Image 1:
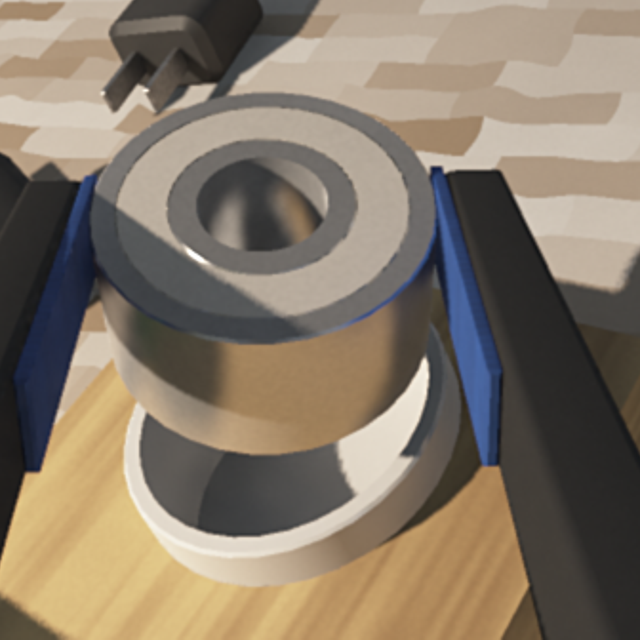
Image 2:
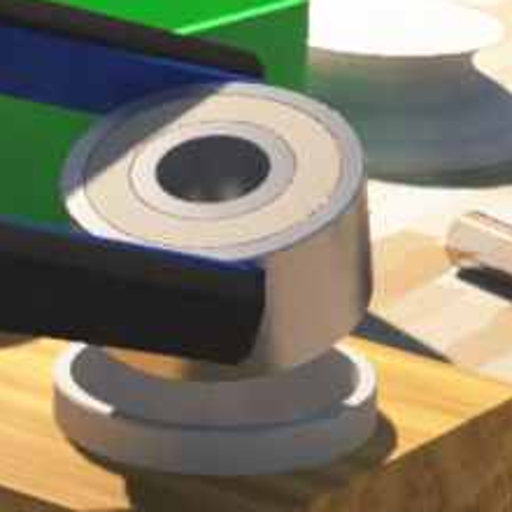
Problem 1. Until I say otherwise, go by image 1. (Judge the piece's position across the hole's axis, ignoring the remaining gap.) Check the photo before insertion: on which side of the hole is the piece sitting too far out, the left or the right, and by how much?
The right, 3.9 mm

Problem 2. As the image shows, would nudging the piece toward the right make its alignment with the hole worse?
Yes

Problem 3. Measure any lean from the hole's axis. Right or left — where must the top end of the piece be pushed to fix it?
It must be pushed to the left.

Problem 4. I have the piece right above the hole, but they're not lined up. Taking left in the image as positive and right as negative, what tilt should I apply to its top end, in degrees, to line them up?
15°

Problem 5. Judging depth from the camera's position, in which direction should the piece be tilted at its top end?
Away from the camera's position
